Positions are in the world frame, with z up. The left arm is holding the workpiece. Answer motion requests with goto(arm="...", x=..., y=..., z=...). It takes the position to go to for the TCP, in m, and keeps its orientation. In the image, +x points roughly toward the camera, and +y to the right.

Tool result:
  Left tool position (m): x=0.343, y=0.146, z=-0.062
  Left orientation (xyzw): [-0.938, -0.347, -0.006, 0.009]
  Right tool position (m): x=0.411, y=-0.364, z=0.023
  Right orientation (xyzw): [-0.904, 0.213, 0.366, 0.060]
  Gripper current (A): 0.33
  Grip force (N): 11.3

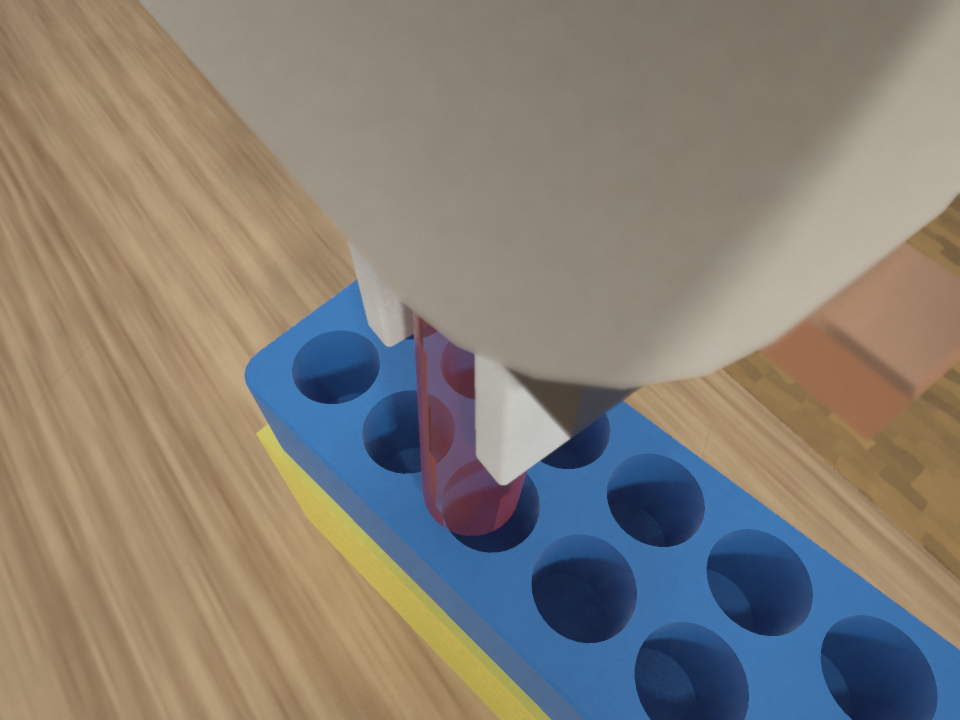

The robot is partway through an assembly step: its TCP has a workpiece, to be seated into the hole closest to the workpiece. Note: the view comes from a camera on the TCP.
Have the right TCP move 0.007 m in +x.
goto(arm="right", x=0.418, y=-0.364, z=0.023)
